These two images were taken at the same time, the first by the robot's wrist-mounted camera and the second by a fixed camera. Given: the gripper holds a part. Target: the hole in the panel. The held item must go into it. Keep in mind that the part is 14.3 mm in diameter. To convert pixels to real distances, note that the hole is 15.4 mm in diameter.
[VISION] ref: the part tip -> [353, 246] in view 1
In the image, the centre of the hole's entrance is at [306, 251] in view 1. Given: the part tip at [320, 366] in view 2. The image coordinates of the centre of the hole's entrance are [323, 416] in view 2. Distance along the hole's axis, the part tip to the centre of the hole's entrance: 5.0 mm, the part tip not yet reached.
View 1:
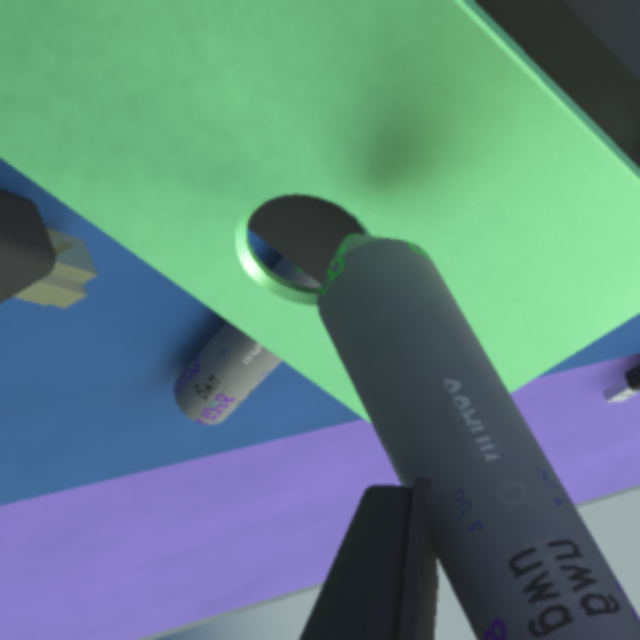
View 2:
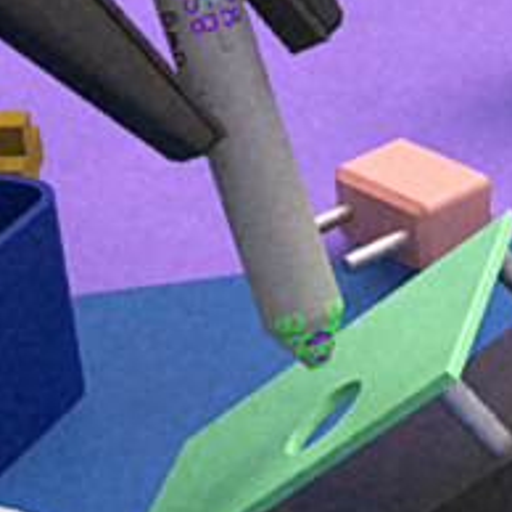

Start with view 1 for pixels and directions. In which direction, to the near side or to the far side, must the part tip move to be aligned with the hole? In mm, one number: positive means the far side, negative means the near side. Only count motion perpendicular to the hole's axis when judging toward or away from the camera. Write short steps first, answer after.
View 1: leading end at [353, 246], hole at [306, 251]
View 2: leading end at [320, 366], hole at [323, 416]
Let g be the gap along the axis, d the offset away from view 1's camera, and s the offset to the right in view 1
s ≈ 5.2 mm
In view 1 it looks -2.0 mm out along the axis: 0.67 g + 0.74 d - 0.02 s = -2.0
In view 2 it looks 6.6 mm out along the axis: 0.97 g - 0.26 d - 0.01 s = 6.6
Solving: g = 5.0 mm, d = -7.1 mm
Answer: 7.1
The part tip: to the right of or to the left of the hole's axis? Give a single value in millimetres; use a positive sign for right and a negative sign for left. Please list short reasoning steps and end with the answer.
Leading end at [353, 246], hole at [306, 251]
Gap along the axis ≈ 5.0 mm
Pushed straight in, it lands at [359, 219]
Its miss has a component of 44.2 px right
Scale that way ≈ 8.46 px/mm
Offset = 44.2 / 8.46 = 5.2 mm
Answer: 5.2
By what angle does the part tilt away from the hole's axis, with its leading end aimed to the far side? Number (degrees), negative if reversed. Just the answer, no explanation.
9
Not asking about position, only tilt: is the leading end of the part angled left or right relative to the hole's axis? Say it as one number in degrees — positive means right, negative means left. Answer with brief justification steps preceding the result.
Leading end at [353, 246]
50 mm back along its center line: [518, 555]
If it were straight, that would be at [281, 591]
The difference has a component of 220.3 px right
At about 10.37 px/mm, that's 220.3 / 10.37 = 21.2 mm
Its rear end leans asin(21.2 / 50) = 25° that way, so its leading end points left
Answer: -25
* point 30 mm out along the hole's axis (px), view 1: [263, 433]
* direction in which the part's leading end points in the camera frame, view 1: [-0.39, -0.74, 0.54]
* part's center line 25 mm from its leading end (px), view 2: [273, 226]
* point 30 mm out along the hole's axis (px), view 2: [201, 290]
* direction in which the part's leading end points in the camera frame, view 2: [0.30, 0.94, 0.17]
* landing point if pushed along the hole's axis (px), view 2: [339, 387]
